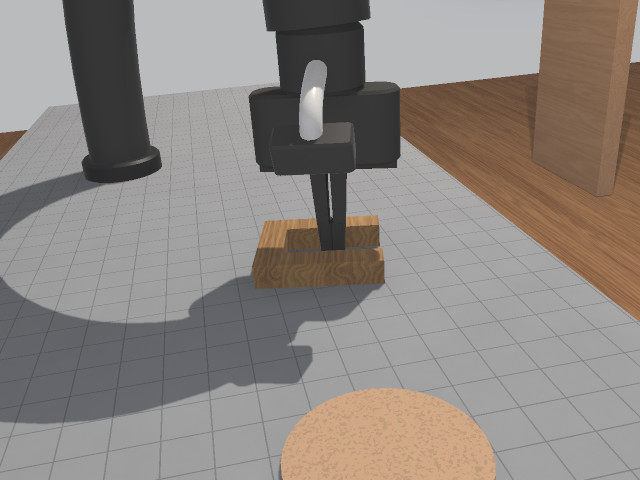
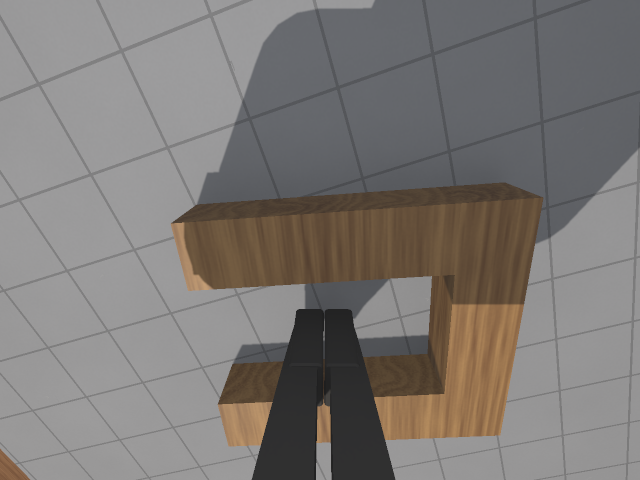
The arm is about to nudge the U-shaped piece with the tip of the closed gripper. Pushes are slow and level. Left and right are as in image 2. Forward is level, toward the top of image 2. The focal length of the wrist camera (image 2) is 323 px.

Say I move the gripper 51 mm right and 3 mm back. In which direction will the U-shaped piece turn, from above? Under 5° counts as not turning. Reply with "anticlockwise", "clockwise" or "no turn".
no turn
